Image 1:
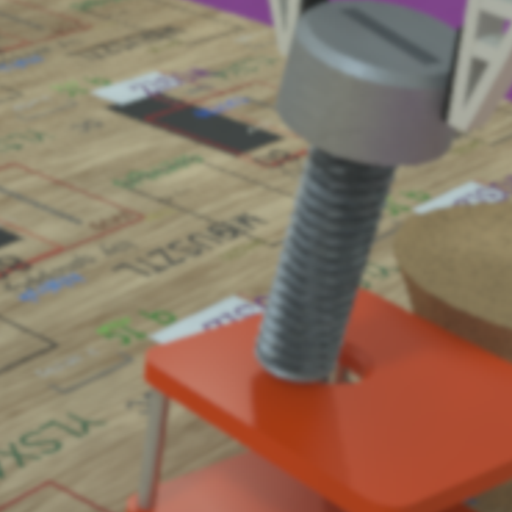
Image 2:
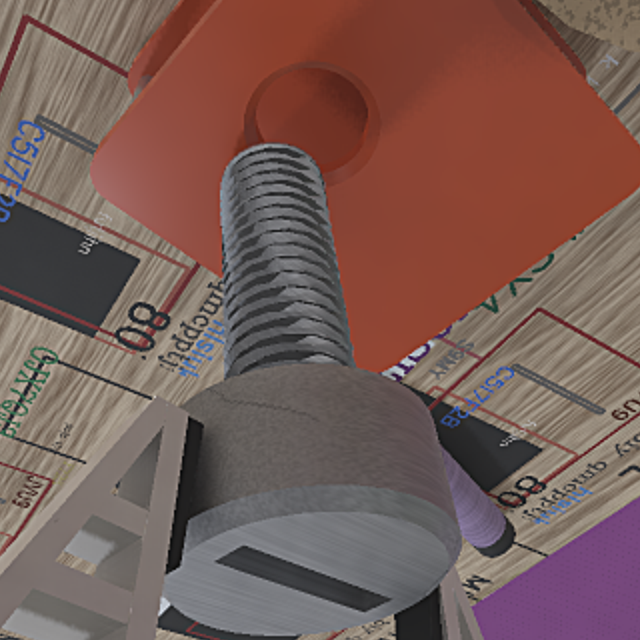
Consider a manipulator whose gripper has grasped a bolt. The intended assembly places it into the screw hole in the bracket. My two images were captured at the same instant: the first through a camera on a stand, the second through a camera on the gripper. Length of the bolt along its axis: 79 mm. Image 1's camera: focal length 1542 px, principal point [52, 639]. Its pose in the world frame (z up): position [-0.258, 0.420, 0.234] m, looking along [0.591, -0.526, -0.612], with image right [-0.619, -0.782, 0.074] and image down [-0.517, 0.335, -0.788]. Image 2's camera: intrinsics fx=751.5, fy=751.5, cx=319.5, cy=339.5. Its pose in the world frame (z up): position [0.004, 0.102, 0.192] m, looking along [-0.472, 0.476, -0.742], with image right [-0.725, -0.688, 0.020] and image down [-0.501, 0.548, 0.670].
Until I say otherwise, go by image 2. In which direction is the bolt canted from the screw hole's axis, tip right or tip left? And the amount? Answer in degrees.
5° left
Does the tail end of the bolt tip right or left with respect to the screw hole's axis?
right
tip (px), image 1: [293, 360]
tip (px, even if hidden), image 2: [272, 183]
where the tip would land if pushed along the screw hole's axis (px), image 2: [272, 175]
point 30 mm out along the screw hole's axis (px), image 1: [347, 242]
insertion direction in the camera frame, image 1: [-0.07, 0.79, 0.61]
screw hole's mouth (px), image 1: [323, 358]
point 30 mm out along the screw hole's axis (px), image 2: [314, 218]
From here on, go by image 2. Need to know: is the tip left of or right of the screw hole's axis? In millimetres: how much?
7.4 mm left
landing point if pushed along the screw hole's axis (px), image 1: [291, 372]
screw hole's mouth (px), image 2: [312, 128]
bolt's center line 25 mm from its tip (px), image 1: [320, 268]
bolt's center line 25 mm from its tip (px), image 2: [280, 274]
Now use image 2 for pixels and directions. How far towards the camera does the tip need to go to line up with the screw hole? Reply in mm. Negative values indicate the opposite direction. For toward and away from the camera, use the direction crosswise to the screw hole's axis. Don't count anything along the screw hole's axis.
9.8
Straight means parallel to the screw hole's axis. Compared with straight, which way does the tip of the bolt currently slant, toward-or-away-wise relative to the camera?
Toward the camera
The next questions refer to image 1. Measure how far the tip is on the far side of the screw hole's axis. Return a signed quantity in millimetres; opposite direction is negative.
-10.1
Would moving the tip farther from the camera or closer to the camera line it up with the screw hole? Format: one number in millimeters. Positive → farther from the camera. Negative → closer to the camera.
10.1
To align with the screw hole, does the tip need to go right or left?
right
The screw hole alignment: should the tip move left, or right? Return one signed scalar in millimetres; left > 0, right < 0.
-7.0
